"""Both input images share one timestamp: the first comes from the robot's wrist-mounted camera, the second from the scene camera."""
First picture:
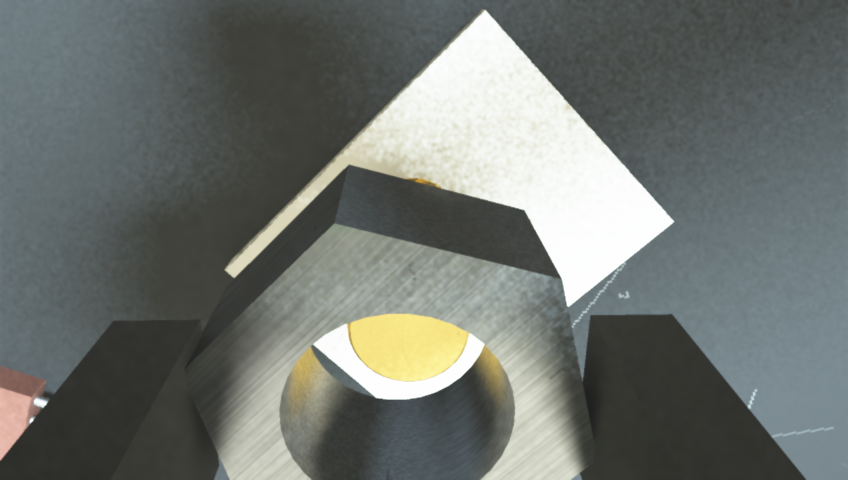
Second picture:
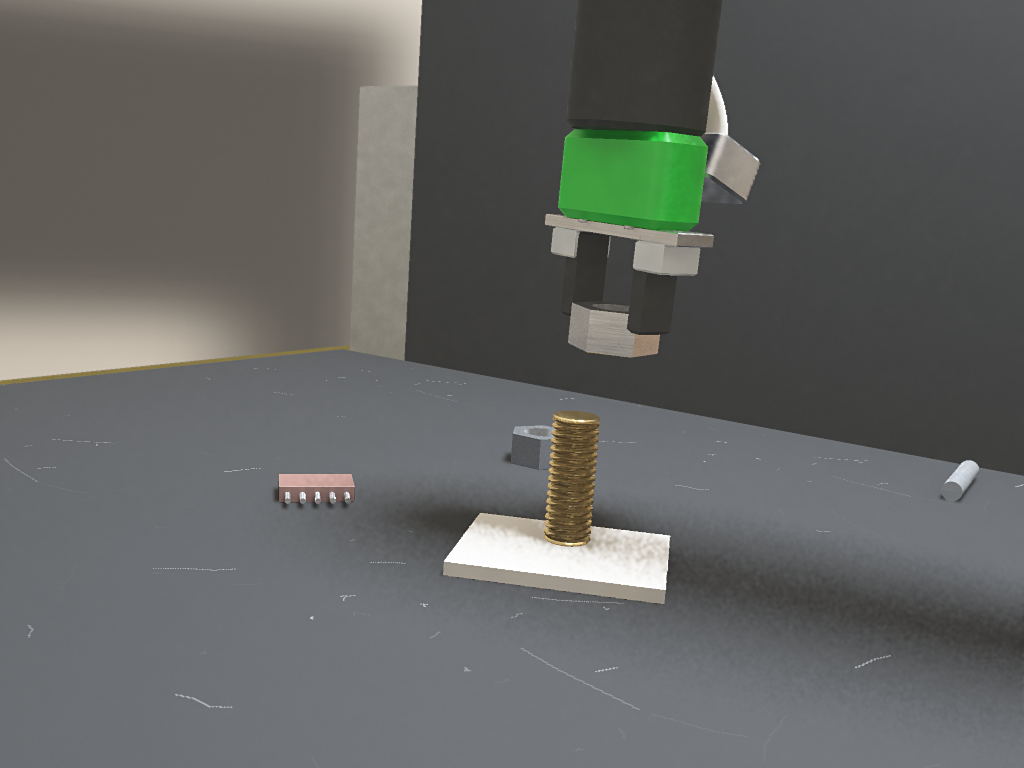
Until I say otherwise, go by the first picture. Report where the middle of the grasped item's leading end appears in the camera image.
(397, 321)
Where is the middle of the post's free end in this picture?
(408, 331)
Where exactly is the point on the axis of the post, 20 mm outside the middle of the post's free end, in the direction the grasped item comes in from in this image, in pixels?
(405, 394)
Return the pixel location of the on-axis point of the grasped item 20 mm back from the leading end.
(398, 415)
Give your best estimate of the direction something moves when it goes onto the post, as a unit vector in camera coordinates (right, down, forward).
[0.00, -0.37, 0.93]
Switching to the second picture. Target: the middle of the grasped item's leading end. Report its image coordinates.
(612, 348)
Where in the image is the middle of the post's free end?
(576, 415)
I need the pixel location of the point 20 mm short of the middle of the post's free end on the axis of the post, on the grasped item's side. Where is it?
(579, 374)
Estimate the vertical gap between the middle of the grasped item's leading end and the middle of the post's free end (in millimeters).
32.1 mm
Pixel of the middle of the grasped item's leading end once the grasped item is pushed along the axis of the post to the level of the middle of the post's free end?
(606, 412)
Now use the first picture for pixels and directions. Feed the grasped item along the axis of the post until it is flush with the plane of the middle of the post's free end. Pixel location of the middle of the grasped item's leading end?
(404, 233)
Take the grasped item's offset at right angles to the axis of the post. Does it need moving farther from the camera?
Yes.
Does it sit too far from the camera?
No.
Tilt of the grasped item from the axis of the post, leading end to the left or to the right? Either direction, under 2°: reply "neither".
Left
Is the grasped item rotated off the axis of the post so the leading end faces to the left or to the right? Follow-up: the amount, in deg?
Left, 2°
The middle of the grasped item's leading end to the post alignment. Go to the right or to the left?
Right
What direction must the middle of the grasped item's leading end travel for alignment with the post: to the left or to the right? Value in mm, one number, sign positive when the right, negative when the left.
1.8
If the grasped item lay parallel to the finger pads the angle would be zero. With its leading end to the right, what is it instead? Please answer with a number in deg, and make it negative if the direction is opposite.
0
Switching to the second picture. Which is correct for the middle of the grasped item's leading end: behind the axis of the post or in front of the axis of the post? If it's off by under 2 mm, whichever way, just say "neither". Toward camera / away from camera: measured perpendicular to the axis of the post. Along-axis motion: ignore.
Behind
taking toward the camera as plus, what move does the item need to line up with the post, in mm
+13.3 mm
